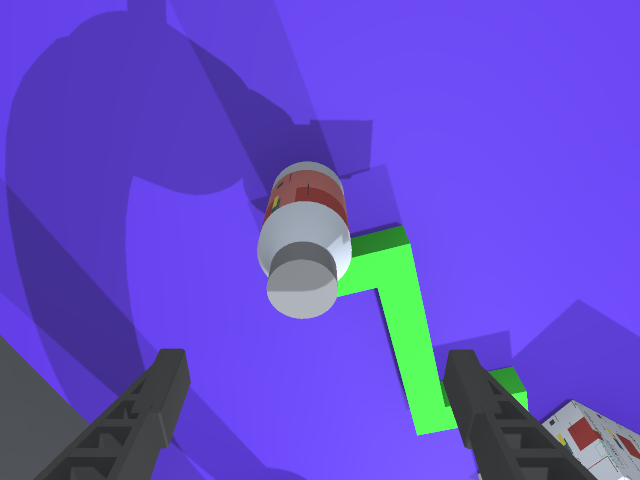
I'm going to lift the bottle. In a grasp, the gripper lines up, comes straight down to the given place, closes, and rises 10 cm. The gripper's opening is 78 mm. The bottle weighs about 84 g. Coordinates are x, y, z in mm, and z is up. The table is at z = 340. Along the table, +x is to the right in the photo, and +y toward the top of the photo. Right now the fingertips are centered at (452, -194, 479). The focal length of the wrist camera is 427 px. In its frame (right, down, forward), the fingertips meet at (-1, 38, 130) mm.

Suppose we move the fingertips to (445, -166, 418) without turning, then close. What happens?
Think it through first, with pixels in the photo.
Open fingertips: (203, 199) and (398, 200)
Their height above the table: 78 mm
Way in: clear.
Between the pads: nothing. They close 8 mm to the side of it.
Answer: The fingers miss it, and close on air.

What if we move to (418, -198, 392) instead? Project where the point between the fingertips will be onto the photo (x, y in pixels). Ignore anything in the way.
(248, 241)

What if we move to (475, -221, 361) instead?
(358, 251)

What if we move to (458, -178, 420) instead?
(331, 230)

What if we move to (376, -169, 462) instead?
(73, 266)

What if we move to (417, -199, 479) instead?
(202, 378)

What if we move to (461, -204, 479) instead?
(344, 389)

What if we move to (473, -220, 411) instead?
(362, 301)

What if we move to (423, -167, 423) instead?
(243, 209)
